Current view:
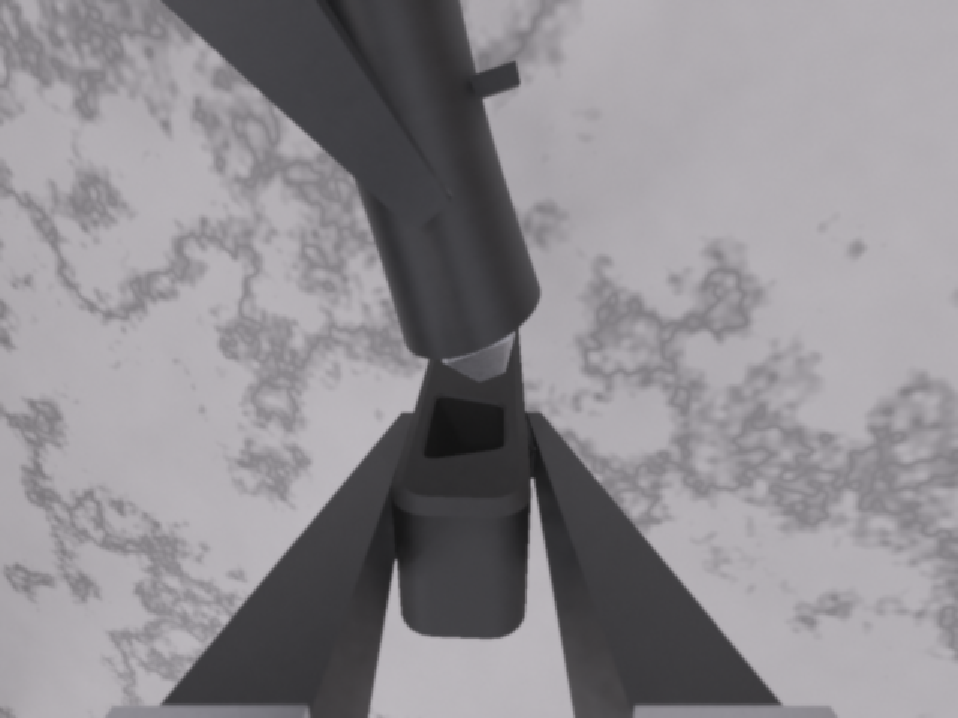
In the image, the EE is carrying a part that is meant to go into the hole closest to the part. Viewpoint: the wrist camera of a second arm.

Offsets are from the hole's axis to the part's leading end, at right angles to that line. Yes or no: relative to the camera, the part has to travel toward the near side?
Yes

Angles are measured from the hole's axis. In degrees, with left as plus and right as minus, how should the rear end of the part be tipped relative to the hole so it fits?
-16°

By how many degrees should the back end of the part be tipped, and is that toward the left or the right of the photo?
16°, toward the right.

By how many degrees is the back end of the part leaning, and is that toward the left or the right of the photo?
16°, toward the left.

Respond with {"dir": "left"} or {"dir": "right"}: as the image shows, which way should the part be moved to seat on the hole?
{"dir": "left"}

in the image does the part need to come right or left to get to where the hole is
left
